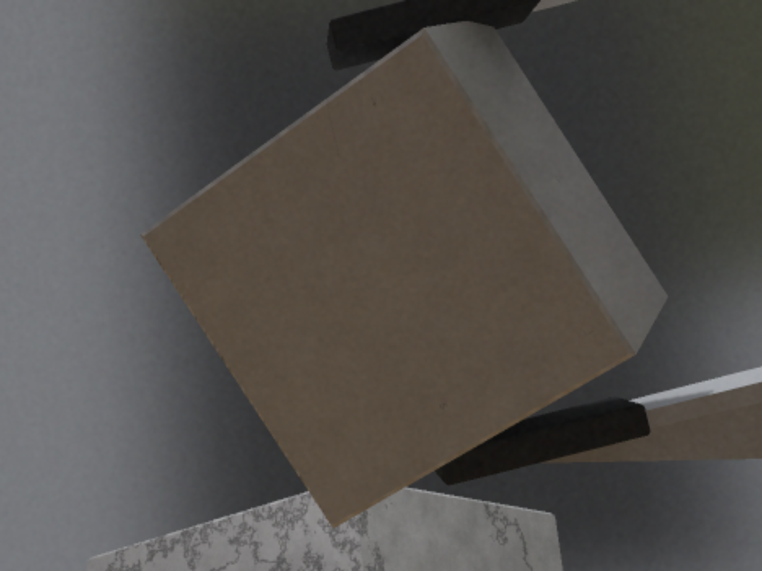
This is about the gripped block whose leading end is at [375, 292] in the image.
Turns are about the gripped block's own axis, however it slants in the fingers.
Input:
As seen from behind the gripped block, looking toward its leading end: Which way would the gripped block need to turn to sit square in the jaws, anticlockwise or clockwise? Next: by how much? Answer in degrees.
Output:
Anticlockwise, 18 degrees
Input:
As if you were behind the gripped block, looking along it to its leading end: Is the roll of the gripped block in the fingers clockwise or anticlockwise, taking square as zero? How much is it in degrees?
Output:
Clockwise, 18 degrees
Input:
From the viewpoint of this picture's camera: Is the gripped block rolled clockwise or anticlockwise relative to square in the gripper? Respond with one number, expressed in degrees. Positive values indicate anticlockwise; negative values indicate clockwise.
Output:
18
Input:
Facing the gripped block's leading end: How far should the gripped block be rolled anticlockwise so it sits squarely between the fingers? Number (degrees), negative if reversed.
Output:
-18
